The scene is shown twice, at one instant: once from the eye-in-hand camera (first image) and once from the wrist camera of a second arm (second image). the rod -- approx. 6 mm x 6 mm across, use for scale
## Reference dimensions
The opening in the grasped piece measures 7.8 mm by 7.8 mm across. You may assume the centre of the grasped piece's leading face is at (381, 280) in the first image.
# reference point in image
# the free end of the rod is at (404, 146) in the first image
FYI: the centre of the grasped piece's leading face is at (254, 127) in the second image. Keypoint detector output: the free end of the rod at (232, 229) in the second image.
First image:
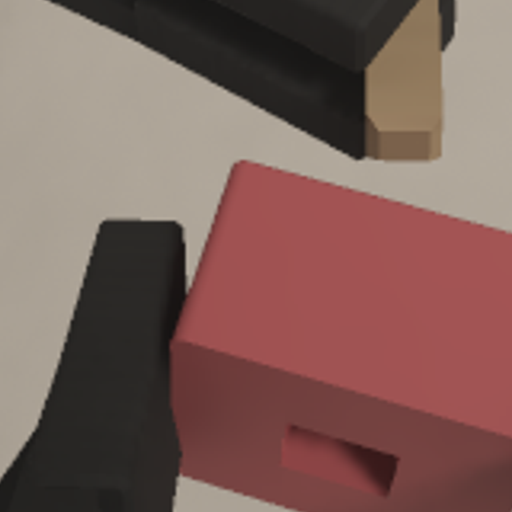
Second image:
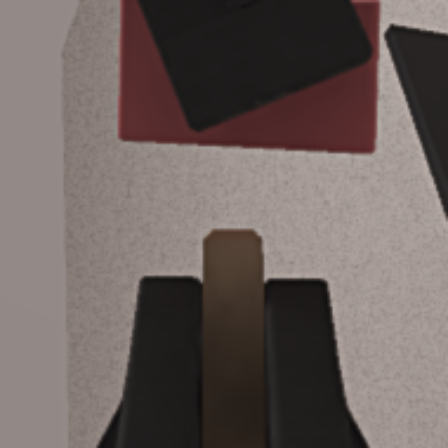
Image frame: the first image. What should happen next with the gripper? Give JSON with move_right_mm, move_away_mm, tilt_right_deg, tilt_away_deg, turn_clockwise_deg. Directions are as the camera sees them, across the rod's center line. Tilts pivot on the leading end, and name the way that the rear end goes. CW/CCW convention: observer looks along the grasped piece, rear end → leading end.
{"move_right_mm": 1.8, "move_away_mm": -2.2, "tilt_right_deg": 13, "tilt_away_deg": -1, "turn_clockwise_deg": -6}
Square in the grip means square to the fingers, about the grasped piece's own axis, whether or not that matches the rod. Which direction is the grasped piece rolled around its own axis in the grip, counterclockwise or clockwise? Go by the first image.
clockwise
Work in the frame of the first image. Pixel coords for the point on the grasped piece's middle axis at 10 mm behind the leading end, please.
(350, 409)
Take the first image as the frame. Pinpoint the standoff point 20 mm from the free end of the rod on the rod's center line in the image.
(408, 392)
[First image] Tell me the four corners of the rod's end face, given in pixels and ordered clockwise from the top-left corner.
(378, 131), (430, 131), (429, 161), (378, 160)
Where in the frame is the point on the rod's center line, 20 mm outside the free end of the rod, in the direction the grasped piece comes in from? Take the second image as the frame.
(232, 37)
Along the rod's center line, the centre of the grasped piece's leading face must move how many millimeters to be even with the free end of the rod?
10.4 mm
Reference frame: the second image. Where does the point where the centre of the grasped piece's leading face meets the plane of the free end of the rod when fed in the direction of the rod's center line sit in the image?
(254, 230)
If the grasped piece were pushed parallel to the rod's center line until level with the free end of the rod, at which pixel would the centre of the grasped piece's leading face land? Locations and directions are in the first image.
(381, 161)
